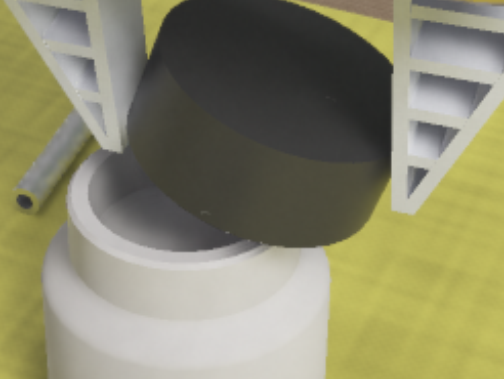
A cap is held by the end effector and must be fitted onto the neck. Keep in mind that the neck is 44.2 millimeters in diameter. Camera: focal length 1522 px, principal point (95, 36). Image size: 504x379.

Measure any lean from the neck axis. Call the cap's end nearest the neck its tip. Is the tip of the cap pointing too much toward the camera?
No
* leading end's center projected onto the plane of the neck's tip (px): (250, 197)
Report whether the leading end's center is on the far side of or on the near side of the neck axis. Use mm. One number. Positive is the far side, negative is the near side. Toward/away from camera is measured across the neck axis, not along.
-1.9
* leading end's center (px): (251, 156)
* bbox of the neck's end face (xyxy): [71, 125, 297, 262]
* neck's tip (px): (184, 189)
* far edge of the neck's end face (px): (186, 125)
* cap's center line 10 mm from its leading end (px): (269, 114)
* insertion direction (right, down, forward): [0.04, 0.85, 0.52]
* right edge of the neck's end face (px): (298, 191)
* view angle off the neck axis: 53°
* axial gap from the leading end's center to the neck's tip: 9.4 mm
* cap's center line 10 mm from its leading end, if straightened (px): (252, 110)
